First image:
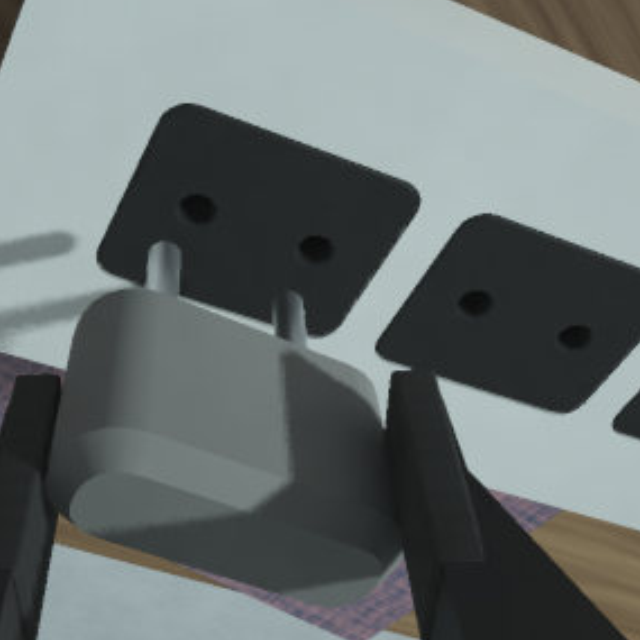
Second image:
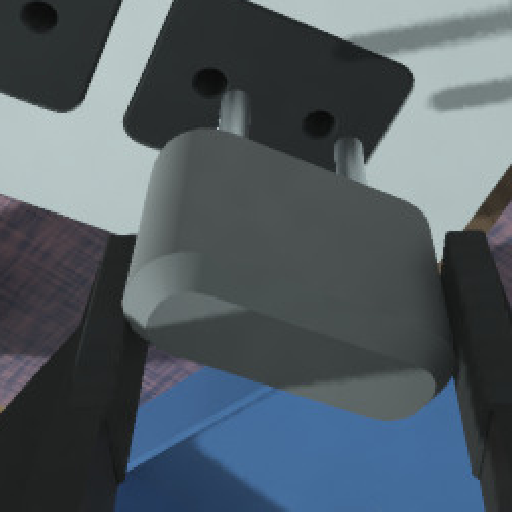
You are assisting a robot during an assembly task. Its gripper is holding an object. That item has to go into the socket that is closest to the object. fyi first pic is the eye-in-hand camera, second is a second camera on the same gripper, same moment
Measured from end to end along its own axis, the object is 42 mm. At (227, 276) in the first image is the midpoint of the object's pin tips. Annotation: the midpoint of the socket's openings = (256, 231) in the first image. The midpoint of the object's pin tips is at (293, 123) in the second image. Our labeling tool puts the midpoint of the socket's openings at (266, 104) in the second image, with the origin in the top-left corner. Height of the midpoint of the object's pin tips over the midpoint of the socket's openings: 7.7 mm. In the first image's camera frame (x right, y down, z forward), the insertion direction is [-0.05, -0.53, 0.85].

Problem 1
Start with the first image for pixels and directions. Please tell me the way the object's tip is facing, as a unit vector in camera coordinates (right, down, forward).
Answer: [-0.01, -0.51, 0.86]
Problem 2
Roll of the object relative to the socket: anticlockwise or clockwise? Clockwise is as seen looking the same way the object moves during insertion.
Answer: Clockwise
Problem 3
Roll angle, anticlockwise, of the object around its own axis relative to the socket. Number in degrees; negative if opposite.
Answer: -3
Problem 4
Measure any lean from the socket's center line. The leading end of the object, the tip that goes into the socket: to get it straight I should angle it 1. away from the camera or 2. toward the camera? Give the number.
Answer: 2
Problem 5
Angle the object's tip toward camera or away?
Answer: toward
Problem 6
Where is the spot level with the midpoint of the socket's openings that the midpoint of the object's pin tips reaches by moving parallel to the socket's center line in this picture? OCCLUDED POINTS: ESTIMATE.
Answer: (225, 242)
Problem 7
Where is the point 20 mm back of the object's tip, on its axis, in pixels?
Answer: (228, 381)
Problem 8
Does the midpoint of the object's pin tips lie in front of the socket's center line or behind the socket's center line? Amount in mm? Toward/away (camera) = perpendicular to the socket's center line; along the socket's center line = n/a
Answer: 2 mm behind
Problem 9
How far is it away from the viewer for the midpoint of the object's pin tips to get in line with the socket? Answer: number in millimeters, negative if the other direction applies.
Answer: -2
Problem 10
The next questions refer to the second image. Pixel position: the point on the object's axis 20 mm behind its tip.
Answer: (293, 216)
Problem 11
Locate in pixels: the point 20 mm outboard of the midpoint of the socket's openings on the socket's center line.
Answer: (257, 185)
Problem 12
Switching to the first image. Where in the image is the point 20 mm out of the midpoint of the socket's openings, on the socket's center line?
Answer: (267, 327)
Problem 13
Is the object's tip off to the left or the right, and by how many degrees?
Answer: The right, 2°
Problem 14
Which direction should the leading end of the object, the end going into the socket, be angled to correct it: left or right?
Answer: left
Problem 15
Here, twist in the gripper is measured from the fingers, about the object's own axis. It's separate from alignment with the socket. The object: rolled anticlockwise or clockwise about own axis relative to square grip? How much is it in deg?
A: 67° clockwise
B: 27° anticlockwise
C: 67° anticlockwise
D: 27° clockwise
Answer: D
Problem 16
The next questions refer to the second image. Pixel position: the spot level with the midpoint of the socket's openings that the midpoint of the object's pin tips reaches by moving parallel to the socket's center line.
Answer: (294, 95)
